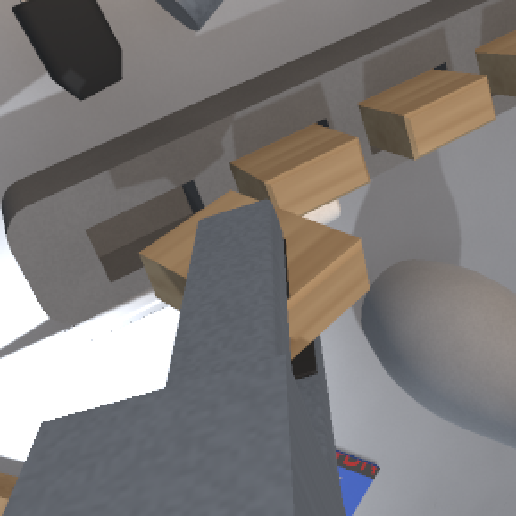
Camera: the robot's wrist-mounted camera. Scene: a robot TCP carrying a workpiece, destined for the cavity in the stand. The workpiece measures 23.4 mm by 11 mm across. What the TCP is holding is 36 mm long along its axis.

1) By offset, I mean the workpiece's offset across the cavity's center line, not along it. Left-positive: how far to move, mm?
2.7 mm

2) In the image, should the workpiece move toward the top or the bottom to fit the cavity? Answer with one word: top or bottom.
bottom

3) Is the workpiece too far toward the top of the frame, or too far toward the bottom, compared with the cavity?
Too far toward the top

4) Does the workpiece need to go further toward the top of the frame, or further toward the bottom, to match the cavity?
Further toward the bottom

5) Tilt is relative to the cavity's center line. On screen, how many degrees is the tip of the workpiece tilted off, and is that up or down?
4°, up

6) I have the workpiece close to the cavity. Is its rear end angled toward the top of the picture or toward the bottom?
Bottom

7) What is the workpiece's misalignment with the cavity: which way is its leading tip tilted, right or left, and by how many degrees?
Left, 21 degrees
